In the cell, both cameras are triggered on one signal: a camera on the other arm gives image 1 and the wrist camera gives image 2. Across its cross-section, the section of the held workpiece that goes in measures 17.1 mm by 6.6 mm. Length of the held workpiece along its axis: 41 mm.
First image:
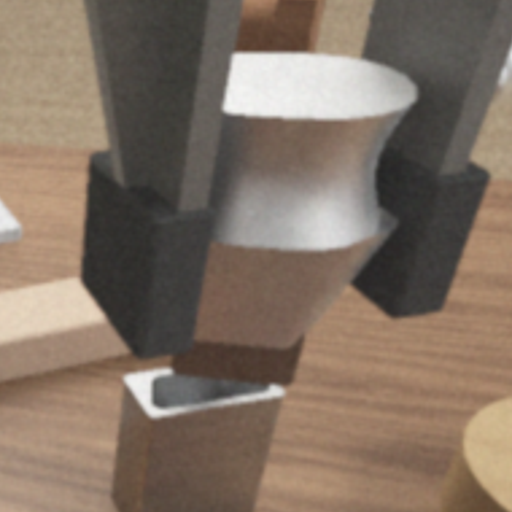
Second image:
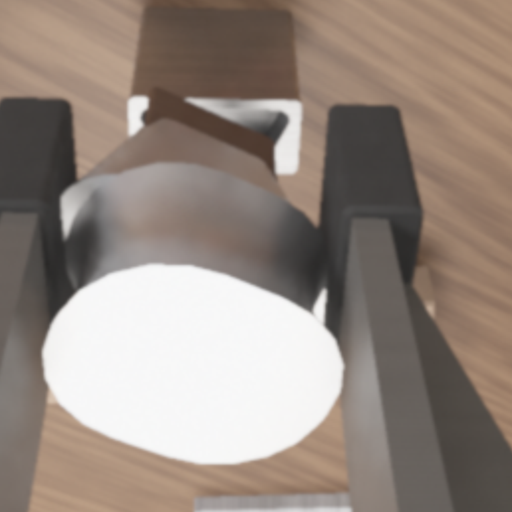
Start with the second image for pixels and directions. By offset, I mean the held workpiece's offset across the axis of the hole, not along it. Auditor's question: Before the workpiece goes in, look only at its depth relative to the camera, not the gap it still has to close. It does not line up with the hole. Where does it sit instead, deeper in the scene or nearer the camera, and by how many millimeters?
Nearer the camera, 4.3 mm
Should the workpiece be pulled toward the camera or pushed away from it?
pushed
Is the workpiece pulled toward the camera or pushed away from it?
pulled
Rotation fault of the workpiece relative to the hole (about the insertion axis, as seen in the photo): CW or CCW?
CW
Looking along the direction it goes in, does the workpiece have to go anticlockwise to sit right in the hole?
Yes
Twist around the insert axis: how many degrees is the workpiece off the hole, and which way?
27°, clockwise
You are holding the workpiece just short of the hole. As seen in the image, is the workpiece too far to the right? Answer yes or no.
No
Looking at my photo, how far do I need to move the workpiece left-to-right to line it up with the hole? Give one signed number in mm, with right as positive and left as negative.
+1.5 mm
